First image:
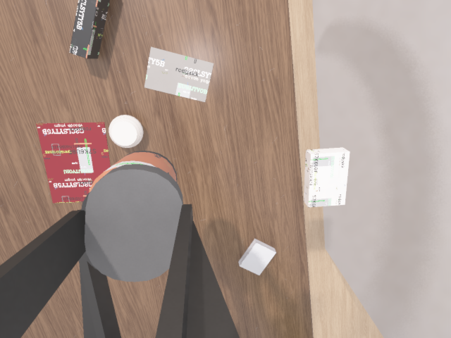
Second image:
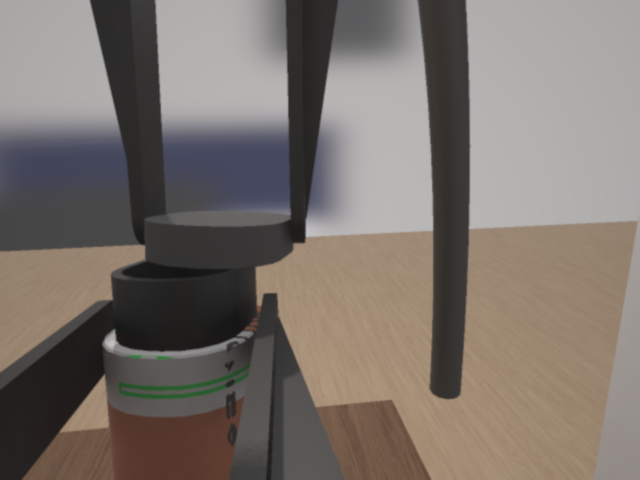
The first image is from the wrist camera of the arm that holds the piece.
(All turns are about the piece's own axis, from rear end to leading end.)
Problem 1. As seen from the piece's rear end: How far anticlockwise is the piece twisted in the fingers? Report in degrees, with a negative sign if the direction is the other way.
-9
